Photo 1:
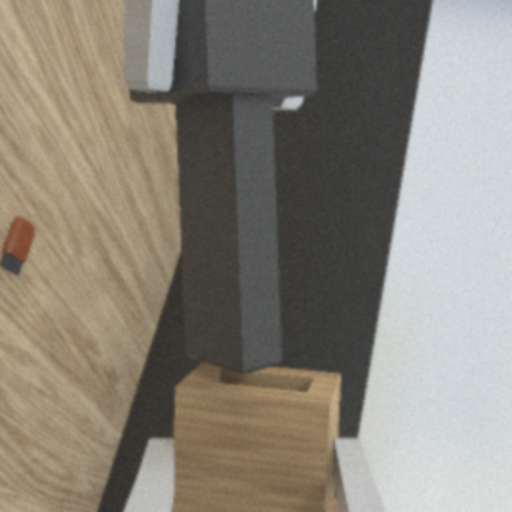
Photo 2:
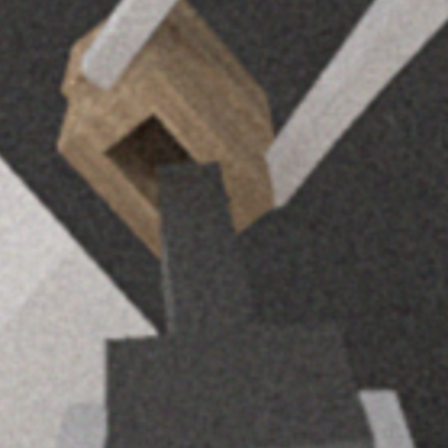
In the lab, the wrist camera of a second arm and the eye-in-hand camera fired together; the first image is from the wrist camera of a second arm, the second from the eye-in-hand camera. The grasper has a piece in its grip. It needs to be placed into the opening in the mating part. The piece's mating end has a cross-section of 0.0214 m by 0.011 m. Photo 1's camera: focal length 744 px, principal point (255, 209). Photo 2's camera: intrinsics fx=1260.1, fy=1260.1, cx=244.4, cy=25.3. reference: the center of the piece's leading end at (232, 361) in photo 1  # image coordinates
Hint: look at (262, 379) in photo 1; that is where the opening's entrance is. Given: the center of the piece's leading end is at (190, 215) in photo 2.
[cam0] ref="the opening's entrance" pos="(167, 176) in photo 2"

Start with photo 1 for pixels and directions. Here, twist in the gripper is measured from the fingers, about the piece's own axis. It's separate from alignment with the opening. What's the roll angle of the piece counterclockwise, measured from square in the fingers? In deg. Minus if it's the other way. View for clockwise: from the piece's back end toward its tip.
0

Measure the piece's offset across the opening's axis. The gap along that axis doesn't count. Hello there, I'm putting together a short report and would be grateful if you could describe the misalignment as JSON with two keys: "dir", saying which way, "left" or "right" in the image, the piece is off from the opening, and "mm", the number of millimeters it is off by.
{"dir": "left", "mm": 6.9}

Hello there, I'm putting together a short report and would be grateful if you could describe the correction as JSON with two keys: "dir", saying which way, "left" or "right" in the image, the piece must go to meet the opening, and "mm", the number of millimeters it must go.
{"dir": "right", "mm": 6.9}

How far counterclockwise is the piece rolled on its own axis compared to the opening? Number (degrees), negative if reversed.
-37

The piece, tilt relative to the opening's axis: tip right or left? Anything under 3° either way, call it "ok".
right

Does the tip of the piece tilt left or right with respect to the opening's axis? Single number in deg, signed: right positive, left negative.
5

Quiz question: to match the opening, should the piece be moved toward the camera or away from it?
Toward it

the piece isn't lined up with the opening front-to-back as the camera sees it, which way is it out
back, away from the camera

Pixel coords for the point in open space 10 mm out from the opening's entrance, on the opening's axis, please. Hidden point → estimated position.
(264, 336)

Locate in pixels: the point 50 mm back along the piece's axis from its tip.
(223, 143)

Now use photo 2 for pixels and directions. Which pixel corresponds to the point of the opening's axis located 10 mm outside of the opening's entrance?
(167, 199)

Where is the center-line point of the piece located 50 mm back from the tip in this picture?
(216, 379)

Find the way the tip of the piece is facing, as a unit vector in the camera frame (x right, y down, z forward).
[-0.11, -0.32, 0.94]

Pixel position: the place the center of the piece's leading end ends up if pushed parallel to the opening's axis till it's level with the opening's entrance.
(189, 208)

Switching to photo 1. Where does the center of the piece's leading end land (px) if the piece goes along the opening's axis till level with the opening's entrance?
(231, 375)

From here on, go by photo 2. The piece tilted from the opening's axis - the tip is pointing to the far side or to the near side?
near side

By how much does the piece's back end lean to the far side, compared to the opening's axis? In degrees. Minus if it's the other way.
3
